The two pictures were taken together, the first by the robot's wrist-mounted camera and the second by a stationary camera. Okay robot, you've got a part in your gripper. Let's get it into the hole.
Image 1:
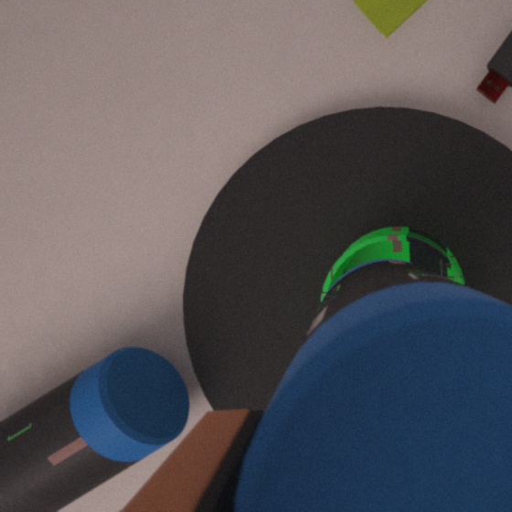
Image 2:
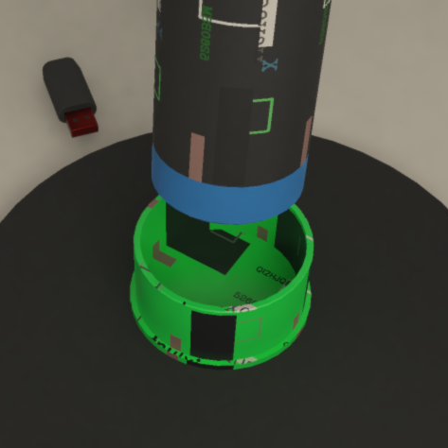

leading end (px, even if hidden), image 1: (387, 327)
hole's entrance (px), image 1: (393, 307)
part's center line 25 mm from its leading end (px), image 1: (393, 343)
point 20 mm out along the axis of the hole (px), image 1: (390, 319)
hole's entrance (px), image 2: (223, 240)
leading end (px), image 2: (227, 180)
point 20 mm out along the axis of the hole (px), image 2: (225, 201)
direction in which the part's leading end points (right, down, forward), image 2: [-0.03, 0.74, 0.67]
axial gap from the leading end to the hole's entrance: 30.6 mm
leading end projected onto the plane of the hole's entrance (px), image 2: (223, 240)
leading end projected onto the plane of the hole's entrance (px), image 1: (393, 307)

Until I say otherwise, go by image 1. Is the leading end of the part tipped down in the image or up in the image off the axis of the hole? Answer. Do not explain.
down

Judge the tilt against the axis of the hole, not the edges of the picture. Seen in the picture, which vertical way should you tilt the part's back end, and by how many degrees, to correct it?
Down, 3.9°

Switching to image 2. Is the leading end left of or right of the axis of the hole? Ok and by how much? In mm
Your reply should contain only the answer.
0.0 mm

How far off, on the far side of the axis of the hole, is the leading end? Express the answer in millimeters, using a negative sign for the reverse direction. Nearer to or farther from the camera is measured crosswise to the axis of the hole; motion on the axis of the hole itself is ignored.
-0.4
